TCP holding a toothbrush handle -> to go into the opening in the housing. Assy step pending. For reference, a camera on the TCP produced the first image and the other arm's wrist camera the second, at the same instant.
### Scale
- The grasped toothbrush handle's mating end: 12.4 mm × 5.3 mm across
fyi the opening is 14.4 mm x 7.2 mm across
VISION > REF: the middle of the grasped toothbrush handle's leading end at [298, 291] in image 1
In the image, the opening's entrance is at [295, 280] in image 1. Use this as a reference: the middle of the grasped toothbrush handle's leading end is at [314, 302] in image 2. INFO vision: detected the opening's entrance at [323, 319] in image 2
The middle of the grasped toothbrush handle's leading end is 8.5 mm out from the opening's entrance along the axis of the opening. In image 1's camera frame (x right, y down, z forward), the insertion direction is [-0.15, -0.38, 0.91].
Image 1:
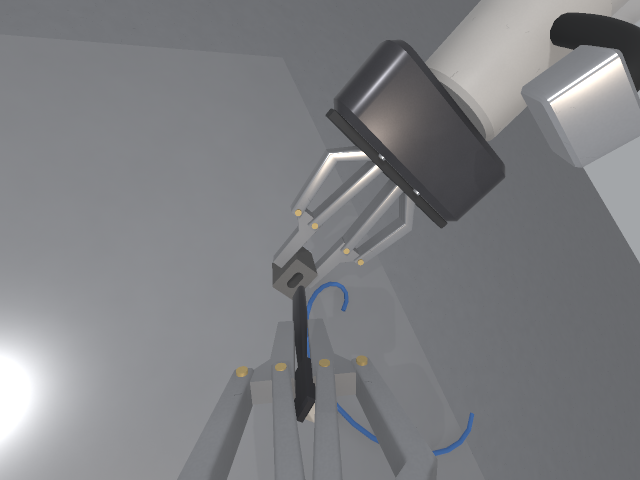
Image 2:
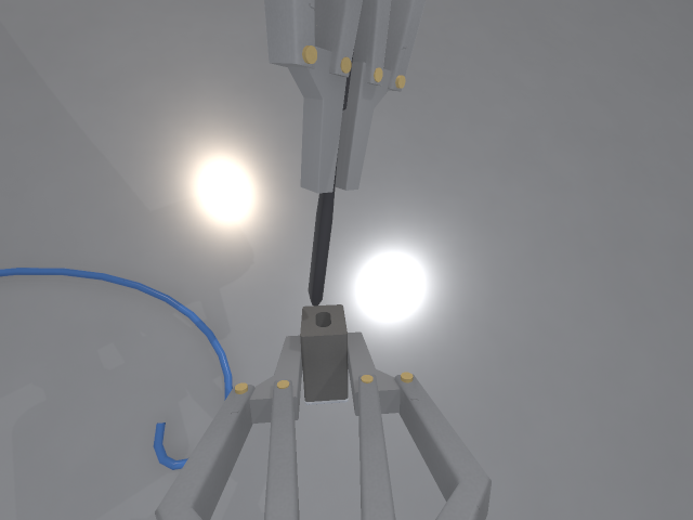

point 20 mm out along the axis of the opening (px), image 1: [297, 295]
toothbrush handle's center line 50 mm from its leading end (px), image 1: [300, 327]
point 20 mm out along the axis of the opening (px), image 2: [321, 280]
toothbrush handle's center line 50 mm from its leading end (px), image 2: [326, 198]
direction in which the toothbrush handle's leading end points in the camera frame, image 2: [-0.14, 0.90, 0.40]
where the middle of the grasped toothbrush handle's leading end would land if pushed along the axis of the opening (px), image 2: [315, 317]
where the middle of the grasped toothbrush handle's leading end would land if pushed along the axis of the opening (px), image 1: [297, 284]

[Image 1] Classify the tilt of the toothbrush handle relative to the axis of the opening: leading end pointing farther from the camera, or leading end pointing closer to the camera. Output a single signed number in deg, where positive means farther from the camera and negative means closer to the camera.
9

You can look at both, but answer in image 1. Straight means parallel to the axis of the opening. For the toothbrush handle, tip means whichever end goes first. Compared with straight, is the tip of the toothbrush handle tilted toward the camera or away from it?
The tip is tilted 9° away from the camera.

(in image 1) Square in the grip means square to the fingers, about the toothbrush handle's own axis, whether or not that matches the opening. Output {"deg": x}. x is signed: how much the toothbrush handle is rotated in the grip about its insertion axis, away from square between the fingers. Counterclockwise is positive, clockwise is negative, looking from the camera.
{"deg": -31}

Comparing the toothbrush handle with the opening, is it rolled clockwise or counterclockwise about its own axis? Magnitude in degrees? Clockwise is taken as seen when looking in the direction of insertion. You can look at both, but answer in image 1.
counterclockwise, 13°

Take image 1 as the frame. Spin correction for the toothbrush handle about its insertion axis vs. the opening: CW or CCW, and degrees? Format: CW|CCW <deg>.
CW 13

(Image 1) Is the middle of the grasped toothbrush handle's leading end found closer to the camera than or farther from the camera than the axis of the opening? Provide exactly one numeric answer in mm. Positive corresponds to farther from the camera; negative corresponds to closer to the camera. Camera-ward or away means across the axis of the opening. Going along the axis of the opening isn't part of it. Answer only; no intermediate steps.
4

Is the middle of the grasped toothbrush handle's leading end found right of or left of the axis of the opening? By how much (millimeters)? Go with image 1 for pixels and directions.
right, 1 mm

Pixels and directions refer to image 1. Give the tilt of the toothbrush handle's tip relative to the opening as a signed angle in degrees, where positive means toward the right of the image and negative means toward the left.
+2°

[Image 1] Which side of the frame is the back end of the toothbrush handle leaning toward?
Left

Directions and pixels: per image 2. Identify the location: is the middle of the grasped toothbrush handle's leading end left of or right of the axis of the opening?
left

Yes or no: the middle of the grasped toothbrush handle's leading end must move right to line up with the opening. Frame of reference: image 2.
yes
